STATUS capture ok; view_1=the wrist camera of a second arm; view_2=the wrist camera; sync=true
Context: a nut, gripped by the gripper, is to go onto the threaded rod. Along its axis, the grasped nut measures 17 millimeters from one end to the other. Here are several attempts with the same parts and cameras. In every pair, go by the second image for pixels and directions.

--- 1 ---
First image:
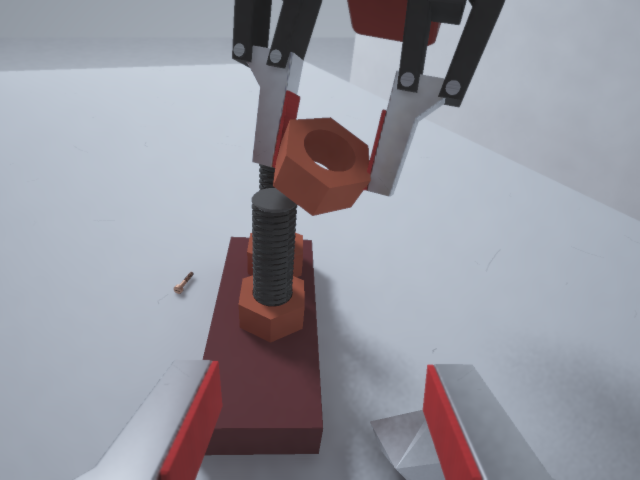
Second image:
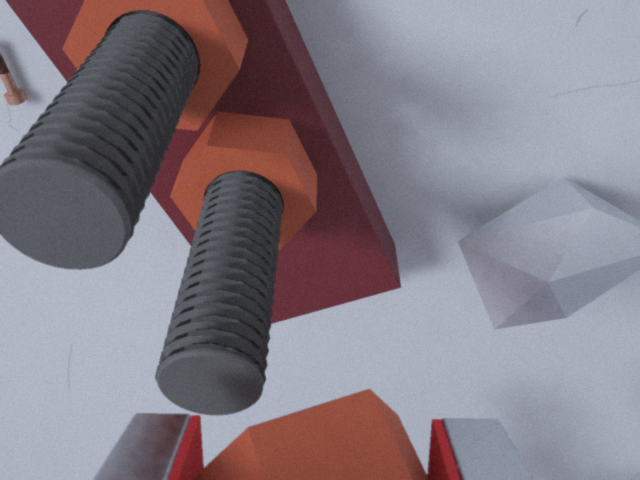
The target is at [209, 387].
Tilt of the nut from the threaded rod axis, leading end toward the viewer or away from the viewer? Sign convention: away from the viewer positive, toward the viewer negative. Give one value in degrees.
-9
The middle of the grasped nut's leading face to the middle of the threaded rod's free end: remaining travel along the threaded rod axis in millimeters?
12.2 mm

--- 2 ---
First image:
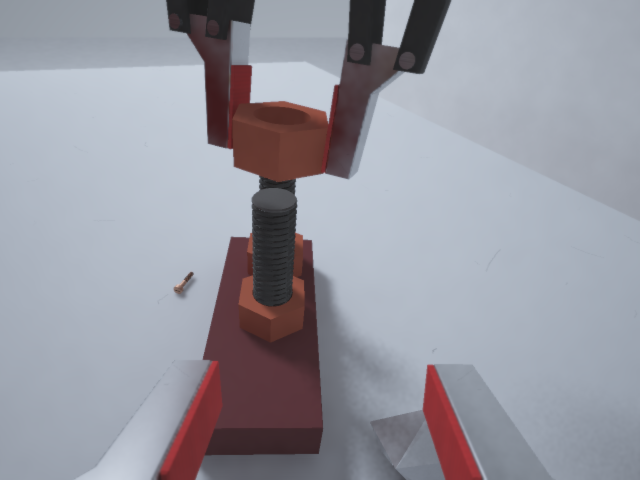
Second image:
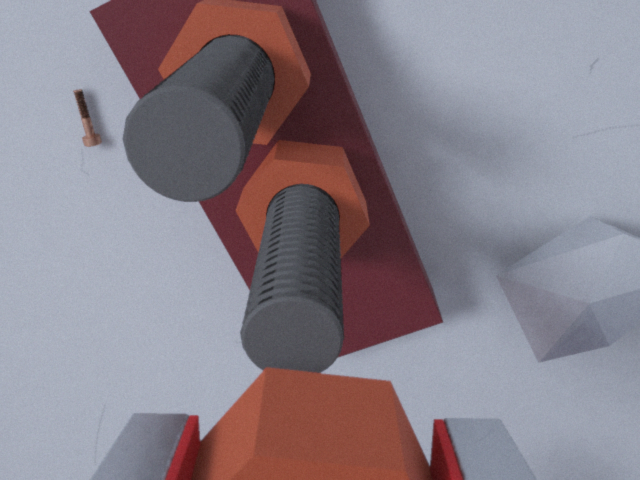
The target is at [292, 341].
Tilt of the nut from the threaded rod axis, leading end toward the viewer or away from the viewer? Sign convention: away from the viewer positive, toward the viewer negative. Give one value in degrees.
2
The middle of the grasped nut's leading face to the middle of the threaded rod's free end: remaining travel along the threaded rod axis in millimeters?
20.8 mm

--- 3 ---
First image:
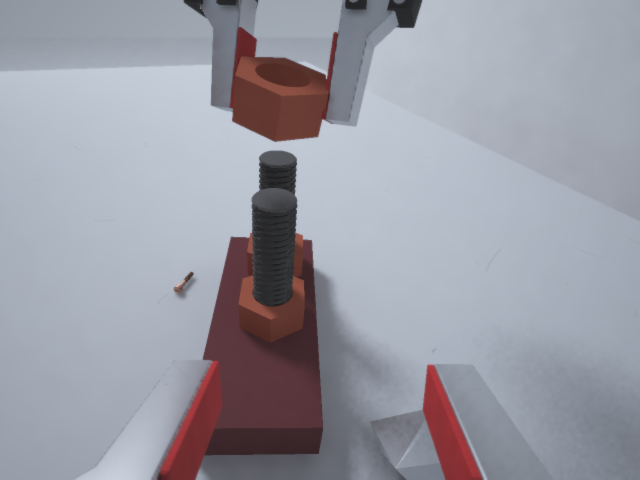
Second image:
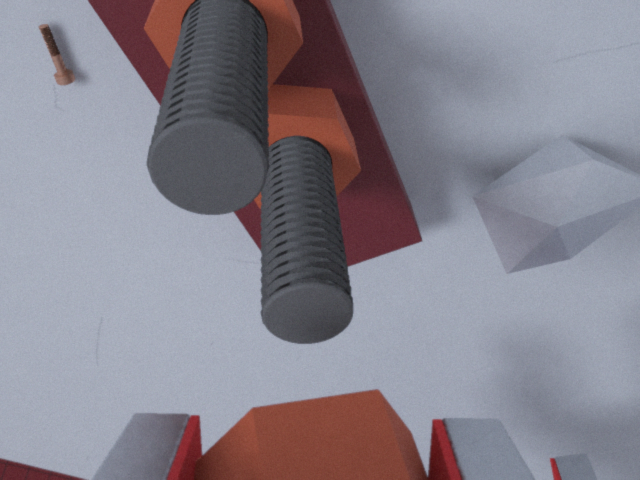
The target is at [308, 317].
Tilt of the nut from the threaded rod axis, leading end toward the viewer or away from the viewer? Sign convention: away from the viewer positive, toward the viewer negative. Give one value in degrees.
-4
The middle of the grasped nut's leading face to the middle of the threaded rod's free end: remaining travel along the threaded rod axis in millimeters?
31.8 mm

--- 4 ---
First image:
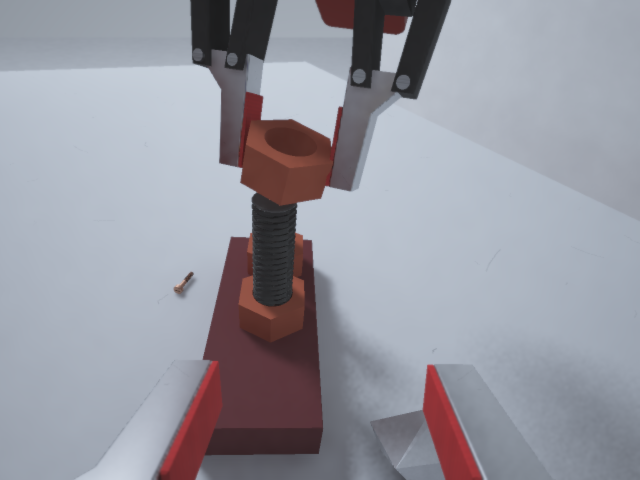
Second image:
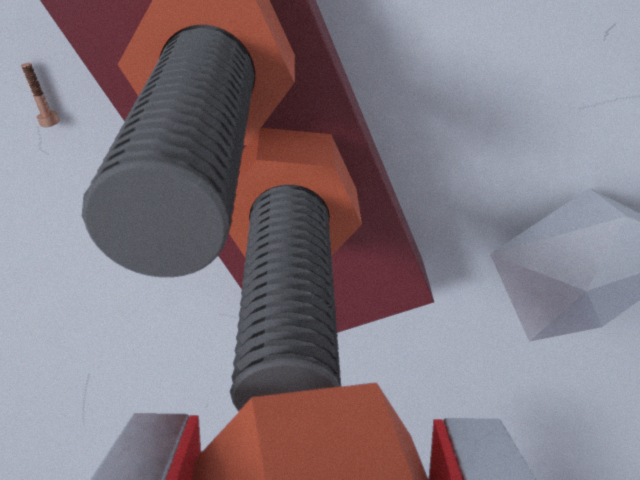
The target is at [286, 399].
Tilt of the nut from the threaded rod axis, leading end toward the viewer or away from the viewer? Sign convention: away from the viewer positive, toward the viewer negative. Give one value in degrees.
-2
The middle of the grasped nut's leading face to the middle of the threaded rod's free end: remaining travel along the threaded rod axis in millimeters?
10.1 mm

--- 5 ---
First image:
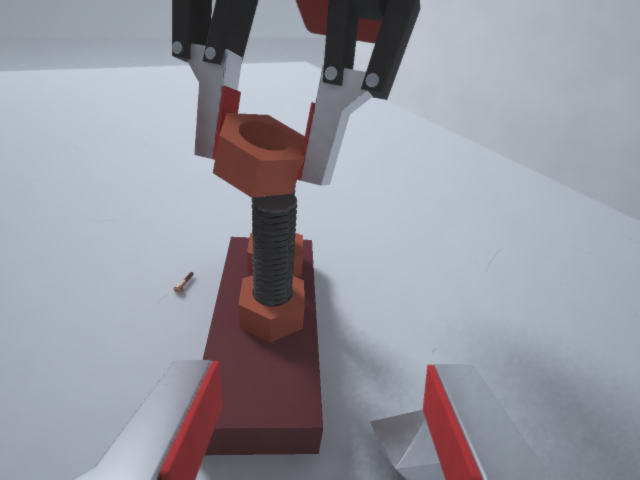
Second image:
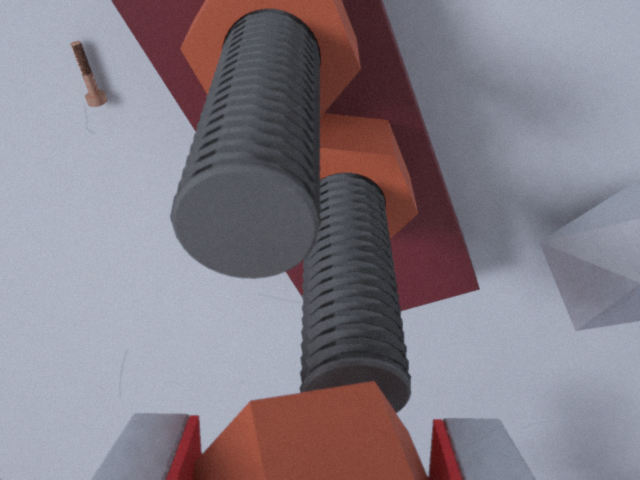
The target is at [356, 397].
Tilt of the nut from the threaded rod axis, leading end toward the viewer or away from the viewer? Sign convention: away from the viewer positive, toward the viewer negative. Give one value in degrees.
-1
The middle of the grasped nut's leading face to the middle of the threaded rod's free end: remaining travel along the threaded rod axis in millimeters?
10.0 mm
